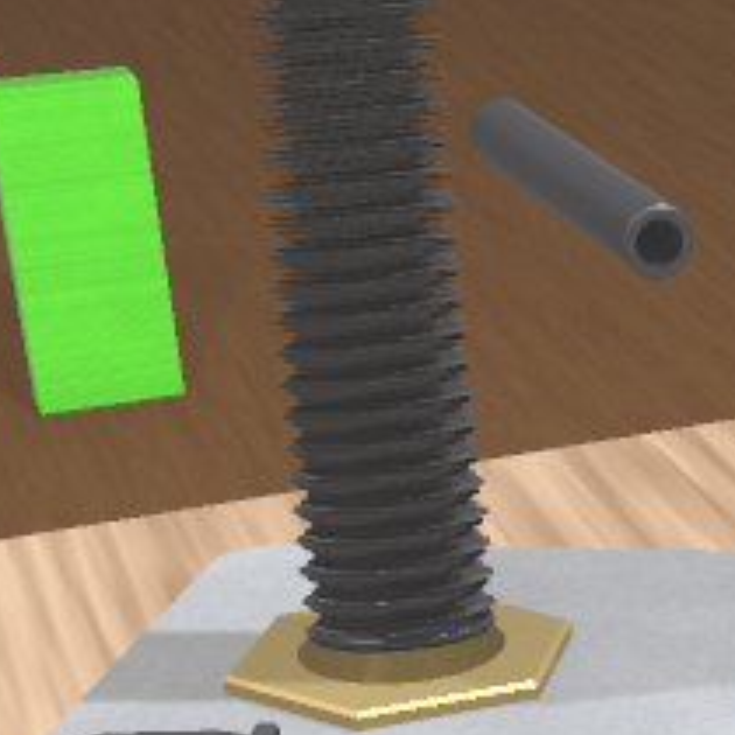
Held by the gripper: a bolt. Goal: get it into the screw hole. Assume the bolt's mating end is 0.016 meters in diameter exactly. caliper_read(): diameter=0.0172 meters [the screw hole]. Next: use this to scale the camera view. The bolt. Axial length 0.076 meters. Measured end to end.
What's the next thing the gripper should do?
Tilt the bolt's tail end 8 deg closer to the camera, pivoting on its leading end. Then slide it straight in.
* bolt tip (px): [403, 632]
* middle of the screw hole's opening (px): [402, 646]
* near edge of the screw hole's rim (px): [405, 683]
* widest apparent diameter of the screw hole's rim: 208 px
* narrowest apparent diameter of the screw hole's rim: 71 px
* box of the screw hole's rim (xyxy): [297, 611, 505, 684]
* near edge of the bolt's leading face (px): [404, 650]
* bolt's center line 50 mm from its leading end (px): [343, 15]
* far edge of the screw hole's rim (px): [399, 612]
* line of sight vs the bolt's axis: 78 deg
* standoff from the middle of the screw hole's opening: 1.2 mm
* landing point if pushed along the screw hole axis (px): [404, 646]
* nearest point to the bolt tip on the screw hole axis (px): [401, 633]
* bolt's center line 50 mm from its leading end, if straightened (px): [349, 20]
